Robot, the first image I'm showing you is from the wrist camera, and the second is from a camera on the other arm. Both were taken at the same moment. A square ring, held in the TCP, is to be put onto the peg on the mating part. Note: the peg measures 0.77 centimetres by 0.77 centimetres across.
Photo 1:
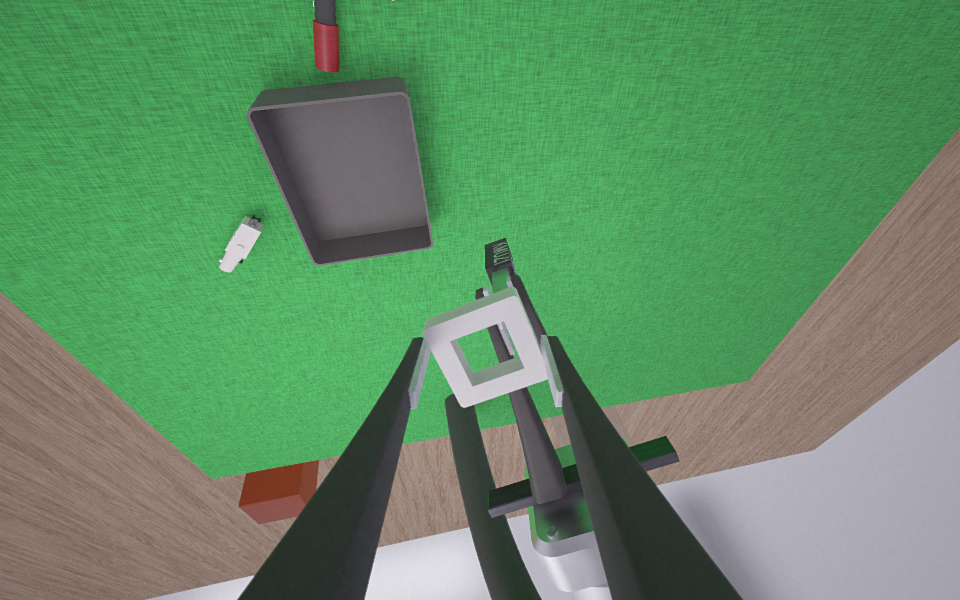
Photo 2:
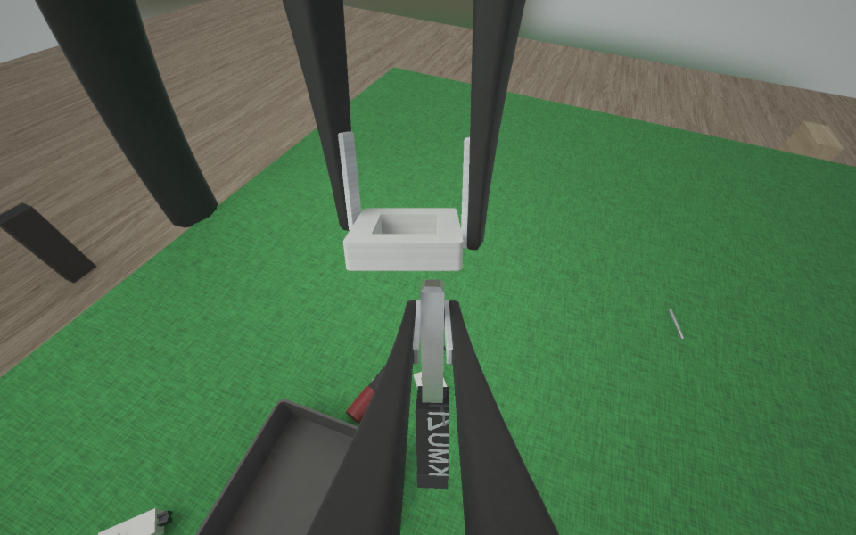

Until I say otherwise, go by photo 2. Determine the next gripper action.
Turn the square ring 2.4 degrees clockwise, as seen from its rear end. Move the square ring 7.7 mm right. Then guide it straight on.
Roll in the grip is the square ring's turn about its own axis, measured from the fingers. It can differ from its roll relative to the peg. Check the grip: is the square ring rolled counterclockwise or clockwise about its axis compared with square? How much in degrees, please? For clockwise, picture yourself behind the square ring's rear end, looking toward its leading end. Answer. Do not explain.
21.9 degrees counterclockwise
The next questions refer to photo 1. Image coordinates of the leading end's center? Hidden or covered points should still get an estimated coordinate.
(487, 342)
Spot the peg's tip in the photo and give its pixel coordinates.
(507, 320)
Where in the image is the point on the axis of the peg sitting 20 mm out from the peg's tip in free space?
(510, 347)
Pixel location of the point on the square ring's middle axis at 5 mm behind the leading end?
(487, 349)
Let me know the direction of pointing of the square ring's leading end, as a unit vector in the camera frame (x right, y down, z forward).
[0.00, -0.37, 0.93]
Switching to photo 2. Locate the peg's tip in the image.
(432, 283)
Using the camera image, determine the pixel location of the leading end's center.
(407, 248)
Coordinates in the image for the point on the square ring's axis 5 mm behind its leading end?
(407, 233)
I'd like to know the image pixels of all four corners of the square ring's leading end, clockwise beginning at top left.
(365, 231), (455, 231), (462, 271), (345, 271)
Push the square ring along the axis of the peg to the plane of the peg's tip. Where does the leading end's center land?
(409, 282)
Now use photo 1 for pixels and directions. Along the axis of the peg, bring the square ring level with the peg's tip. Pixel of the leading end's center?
(487, 326)
